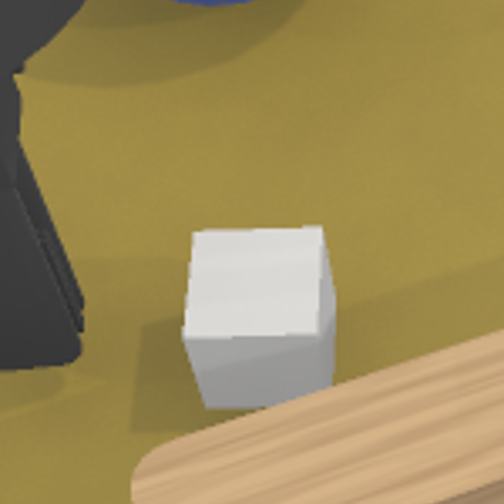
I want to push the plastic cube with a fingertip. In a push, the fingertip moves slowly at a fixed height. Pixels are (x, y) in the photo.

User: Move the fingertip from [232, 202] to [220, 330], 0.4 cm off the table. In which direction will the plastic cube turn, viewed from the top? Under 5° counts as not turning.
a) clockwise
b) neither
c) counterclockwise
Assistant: c
